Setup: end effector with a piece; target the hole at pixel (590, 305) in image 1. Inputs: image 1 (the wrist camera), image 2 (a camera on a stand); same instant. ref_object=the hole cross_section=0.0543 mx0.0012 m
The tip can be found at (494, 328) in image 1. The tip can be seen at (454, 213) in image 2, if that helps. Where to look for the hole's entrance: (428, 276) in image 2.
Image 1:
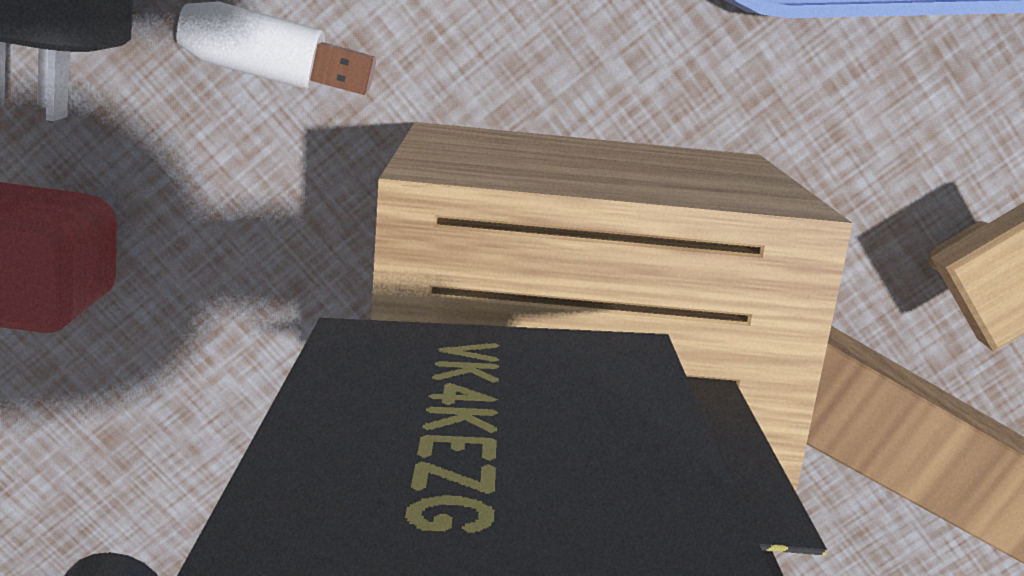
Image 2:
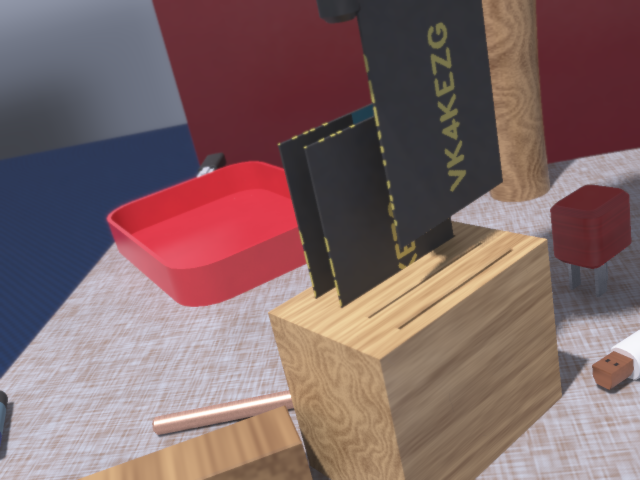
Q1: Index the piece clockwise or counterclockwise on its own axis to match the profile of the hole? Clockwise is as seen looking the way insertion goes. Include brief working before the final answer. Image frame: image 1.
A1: Across its tip, its midline runs from (328, 320) to (658, 335)
Matched to the hole, that would run from (328, 313) to (657, 342)
So it's rolled about 3° counterclockwise
Final answer: clockwise
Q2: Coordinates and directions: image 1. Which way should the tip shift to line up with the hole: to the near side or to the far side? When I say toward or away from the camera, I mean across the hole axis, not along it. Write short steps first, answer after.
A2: Image 1: tip at (494, 328), hole at (590, 305)
Image 2: tip at (454, 213), hole at (428, 276)
Let g be the gap along the axis, d the offset away from image 1's camera, and s the offset to the right in image 1
s ≈ -15.9 mm
In image 1 it looks 0.0 mm out along the axis: 0.34 g + 0.93 d + 0.13 s = 0.0
In image 2 it looks 18.6 mm out along the axis: 0.89 g + 0.26 d - 0.38 s = 18.6
Solving: g = 15.1 mm, d = -3.3 mm
Final answer: far side
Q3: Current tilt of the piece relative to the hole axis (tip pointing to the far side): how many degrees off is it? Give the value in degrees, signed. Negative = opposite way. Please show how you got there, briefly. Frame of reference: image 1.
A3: Tip at (494, 328)
50 mm back along its center line: (486, 492)
If it were straight, that would be at (486, 492)
The difference has a component of 0.0 px to the far side
At about 8.37 px/mm, that's 0.0 / 8.37 = 0.0 mm
Its rear end leans asin(0.0 / 50) = 0° that way
Final answer: 0
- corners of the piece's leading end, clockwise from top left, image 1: (328, 317), (659, 332), (658, 338), (328, 323)
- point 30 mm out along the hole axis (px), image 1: (607, 375)
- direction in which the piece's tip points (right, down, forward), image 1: [0.00, -0.31, 0.95]
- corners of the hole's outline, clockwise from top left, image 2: (369, 314), (478, 242), (481, 243), (372, 315)
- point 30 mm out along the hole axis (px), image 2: (413, 188)
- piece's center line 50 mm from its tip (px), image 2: (431, 57)
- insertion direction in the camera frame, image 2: [0.22, 0.90, 0.39]
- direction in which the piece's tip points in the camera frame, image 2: [0.22, 0.90, 0.39]
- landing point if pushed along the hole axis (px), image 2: (460, 255)
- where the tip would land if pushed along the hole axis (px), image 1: (495, 297)
